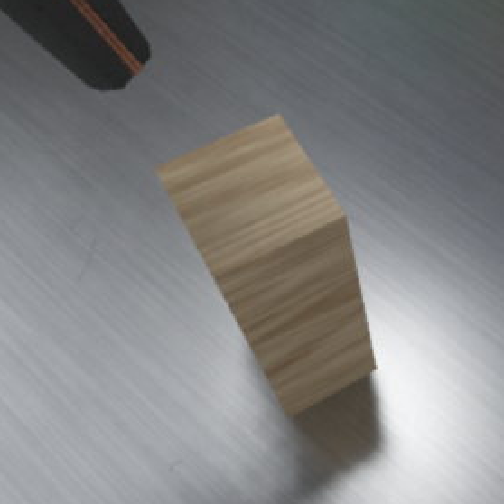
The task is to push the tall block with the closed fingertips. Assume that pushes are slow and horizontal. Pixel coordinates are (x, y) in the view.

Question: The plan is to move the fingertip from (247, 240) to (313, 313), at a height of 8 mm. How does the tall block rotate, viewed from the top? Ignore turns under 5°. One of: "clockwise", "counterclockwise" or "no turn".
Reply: clockwise
